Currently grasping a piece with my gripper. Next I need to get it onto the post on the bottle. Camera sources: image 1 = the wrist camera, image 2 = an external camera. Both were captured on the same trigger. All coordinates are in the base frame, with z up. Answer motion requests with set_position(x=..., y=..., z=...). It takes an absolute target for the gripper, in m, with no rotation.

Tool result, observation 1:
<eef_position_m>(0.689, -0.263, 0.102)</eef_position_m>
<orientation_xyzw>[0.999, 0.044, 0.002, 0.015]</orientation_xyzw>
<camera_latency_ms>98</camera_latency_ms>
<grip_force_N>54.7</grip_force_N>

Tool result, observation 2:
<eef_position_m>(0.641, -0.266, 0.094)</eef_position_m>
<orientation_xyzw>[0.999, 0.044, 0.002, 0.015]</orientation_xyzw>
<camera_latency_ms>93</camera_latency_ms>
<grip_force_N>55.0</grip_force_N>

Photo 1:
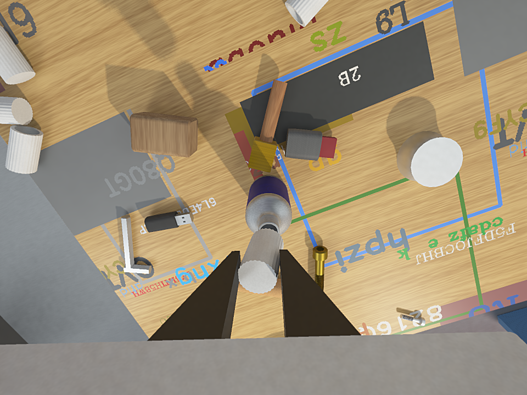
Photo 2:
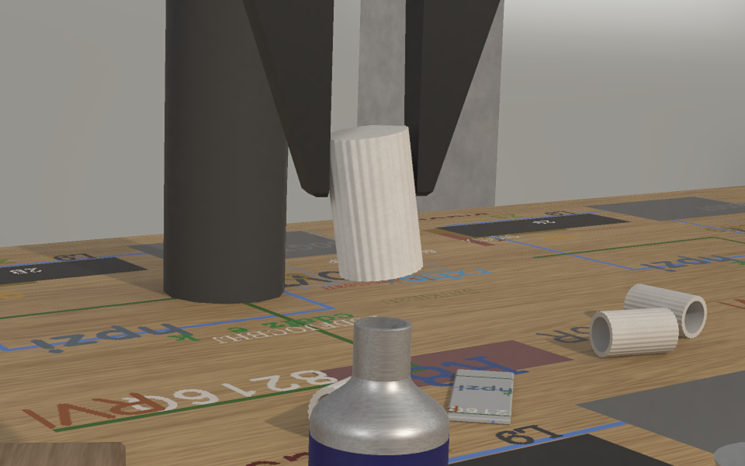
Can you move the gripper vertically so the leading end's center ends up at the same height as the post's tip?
set_position(x=0.641, y=-0.266, z=0.082)
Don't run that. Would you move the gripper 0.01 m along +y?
set_position(x=0.641, y=-0.256, z=0.094)
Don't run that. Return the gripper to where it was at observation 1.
set_position(x=0.689, y=-0.263, z=0.102)
